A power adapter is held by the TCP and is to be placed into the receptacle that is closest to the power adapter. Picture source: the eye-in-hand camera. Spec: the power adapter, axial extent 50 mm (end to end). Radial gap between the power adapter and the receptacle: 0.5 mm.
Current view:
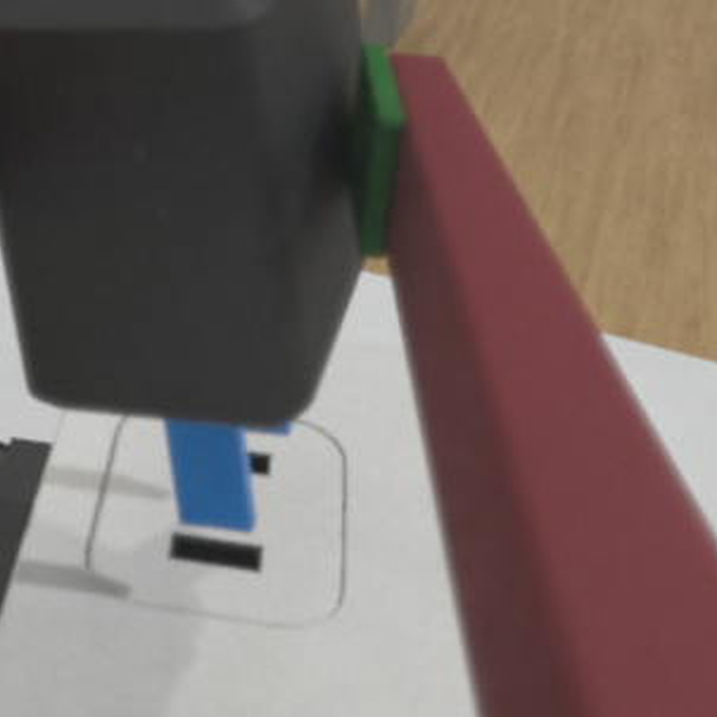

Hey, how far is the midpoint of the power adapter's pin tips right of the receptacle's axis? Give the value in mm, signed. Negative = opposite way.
1.2

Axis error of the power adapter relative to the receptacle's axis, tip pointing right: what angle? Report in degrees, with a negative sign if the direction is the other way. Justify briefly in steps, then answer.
Tip at x=239, y=476
30 mm back along its center line: x=196, y=167
If it were straight, that would be at x=272, y=169
The difference has a component of 76.1 px left
At about 12.65 px/mm, that's 76.1 / 12.65 = 6.0 mm
Its tail end leans asin(6.0 / 30) = 12° that way, so its tip points right
So: 12

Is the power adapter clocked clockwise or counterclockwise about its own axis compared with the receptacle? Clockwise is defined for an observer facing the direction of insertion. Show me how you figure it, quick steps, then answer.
Across its tip, its midline runs from x=204, y=472 to x=274, y=480
Matched to the receptacle, that would run from x=203, y=477 to x=275, y=475
So it's rolled about 11° clockwise
So: clockwise

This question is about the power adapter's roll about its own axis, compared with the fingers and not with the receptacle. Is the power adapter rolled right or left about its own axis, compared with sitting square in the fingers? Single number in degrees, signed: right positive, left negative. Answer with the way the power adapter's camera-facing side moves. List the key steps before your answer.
Across its tip, its midline runs from x=204, y=472 to x=274, y=480
Square in the fingers, that would run from x=202, y=479 to x=275, y=473
So it's rolled about 16° left
So: -16

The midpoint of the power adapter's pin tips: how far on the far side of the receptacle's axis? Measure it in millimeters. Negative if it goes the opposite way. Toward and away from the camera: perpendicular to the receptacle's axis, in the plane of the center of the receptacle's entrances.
-5.6

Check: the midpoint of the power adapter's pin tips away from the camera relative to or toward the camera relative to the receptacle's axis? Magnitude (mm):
toward, 5.6 mm
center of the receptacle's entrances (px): x=222, y=503
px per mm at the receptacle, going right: 10.9
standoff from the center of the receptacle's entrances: 7.8 mm
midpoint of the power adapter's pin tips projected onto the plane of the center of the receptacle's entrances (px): x=231, y=547
